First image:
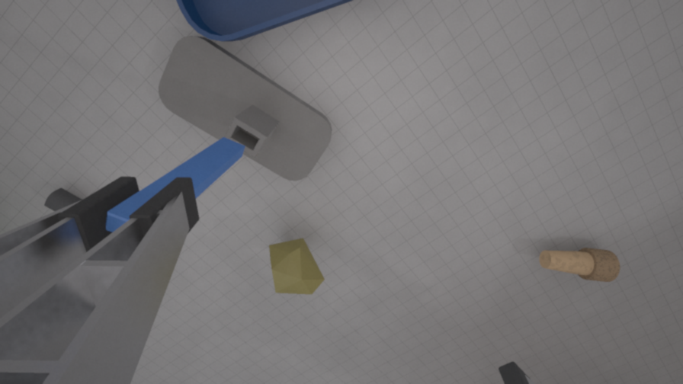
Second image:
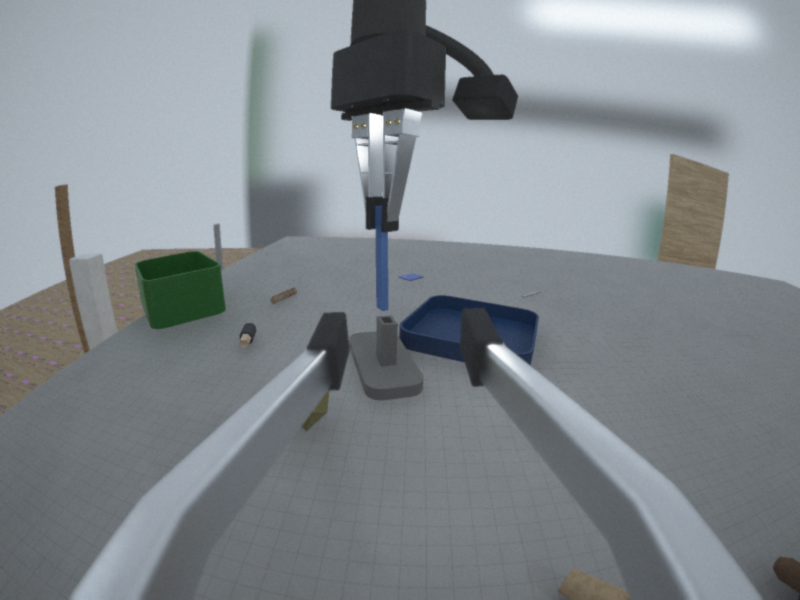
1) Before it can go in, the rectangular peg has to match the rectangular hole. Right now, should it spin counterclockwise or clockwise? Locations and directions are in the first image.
clockwise
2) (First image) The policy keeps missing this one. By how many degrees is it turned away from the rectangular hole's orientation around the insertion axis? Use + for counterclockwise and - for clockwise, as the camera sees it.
10°
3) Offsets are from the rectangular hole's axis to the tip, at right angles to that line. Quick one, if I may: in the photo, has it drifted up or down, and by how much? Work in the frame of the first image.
Down, 1.8 mm
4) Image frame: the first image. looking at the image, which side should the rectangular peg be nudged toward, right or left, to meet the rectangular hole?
right
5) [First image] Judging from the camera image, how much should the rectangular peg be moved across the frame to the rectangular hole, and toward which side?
3.4 mm toward the right
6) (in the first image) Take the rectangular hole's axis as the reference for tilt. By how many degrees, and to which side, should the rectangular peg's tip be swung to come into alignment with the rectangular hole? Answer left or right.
3 degrees, left
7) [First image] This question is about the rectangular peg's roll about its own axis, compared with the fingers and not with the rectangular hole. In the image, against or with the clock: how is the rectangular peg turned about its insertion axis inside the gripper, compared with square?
with the clock
